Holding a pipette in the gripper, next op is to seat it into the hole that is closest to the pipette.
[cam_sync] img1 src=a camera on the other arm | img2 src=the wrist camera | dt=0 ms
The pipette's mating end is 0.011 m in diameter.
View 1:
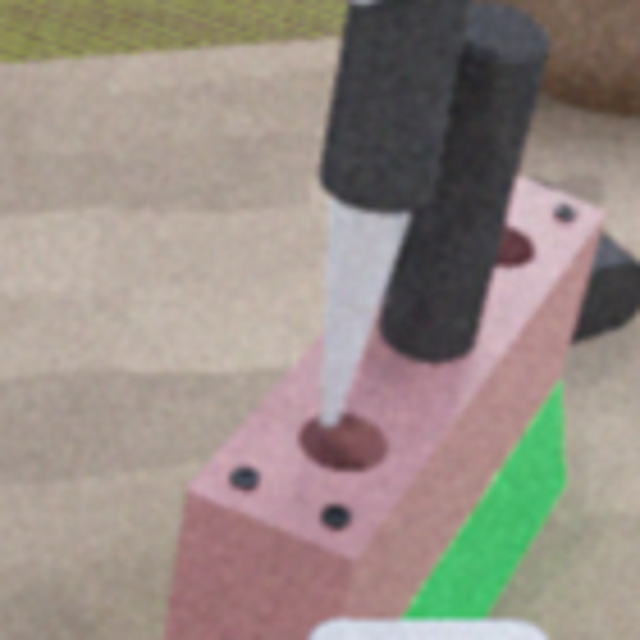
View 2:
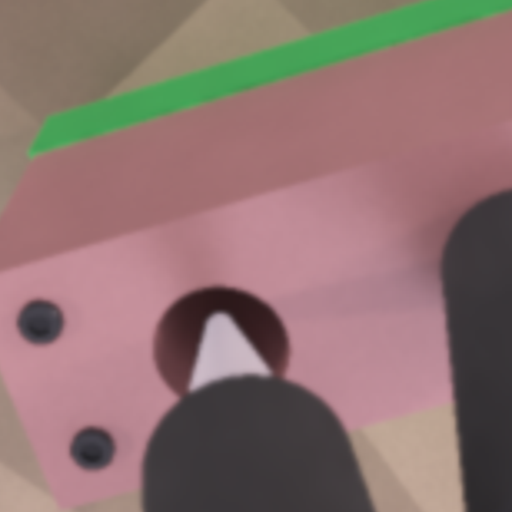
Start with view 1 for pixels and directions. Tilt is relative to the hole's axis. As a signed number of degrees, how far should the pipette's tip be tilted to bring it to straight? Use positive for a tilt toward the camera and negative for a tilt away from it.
-10°
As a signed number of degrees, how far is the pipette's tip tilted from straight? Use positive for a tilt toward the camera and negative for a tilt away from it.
+10°
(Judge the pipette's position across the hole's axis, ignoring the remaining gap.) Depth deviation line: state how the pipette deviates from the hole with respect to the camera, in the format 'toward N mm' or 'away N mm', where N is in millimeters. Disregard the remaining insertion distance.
away 2 mm
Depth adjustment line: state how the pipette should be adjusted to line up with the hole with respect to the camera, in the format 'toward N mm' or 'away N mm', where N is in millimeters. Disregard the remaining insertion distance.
toward 2 mm
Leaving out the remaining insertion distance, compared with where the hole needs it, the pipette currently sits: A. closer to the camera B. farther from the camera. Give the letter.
B
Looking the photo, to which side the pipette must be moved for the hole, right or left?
Right
